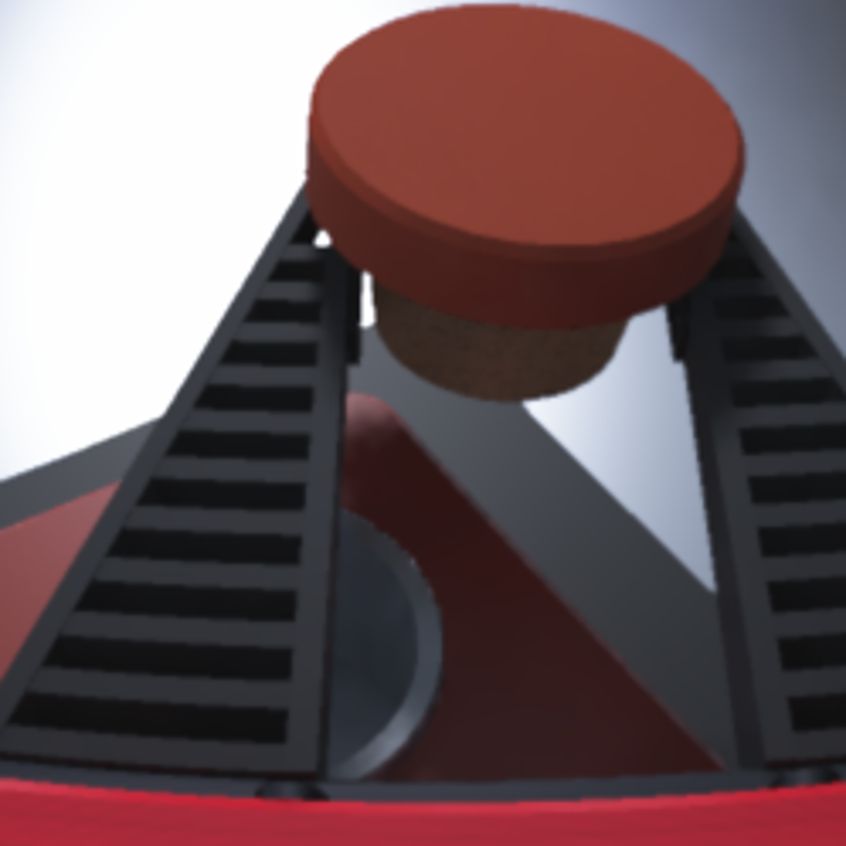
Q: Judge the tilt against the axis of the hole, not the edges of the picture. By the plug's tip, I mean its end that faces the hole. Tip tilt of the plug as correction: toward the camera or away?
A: As correction, the tip should be tilted 3° away from the camera.
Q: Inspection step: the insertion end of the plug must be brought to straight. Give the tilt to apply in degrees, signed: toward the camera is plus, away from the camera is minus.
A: -3°
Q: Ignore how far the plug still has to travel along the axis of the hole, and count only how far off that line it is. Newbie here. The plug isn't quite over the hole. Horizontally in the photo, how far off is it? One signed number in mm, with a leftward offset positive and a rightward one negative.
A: -23.9 mm
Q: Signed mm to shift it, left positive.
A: 23.9 mm
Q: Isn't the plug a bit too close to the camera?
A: No
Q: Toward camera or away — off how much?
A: 37.0 mm away from the camera.
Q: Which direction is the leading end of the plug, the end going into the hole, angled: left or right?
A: left
